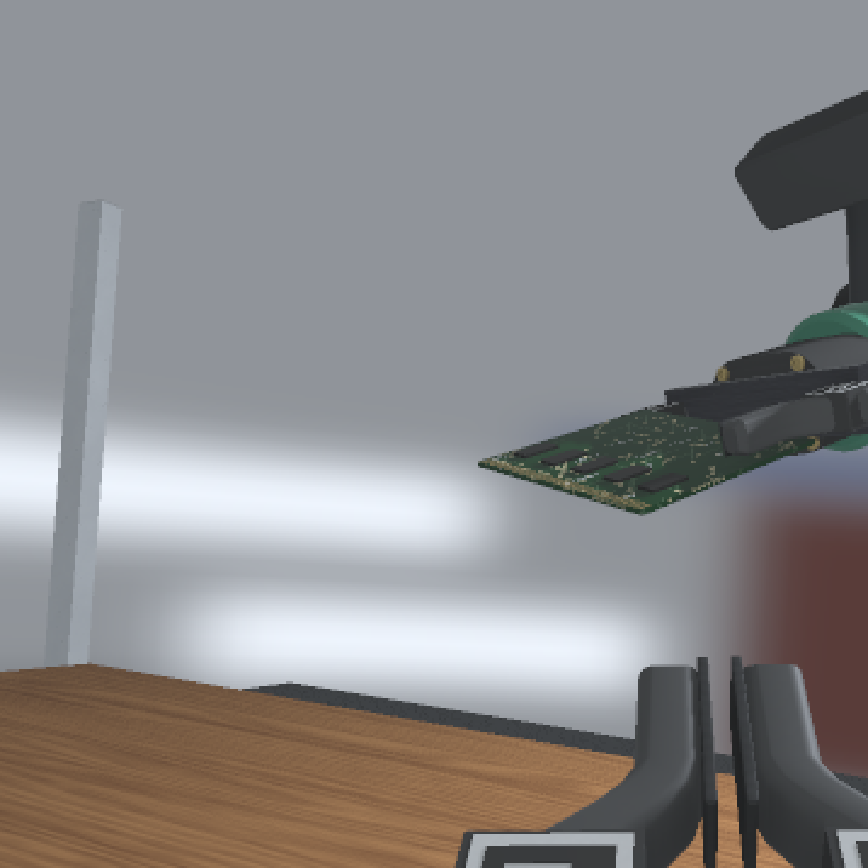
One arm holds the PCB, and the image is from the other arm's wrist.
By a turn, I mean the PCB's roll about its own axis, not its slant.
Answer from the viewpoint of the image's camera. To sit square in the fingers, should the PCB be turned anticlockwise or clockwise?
anticlockwise
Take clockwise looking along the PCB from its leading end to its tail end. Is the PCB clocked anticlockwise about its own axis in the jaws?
no
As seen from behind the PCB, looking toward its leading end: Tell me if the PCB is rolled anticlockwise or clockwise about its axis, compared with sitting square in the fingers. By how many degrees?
anticlockwise, 11°
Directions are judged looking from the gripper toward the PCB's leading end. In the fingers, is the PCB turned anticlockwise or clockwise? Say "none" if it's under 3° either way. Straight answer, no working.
anticlockwise
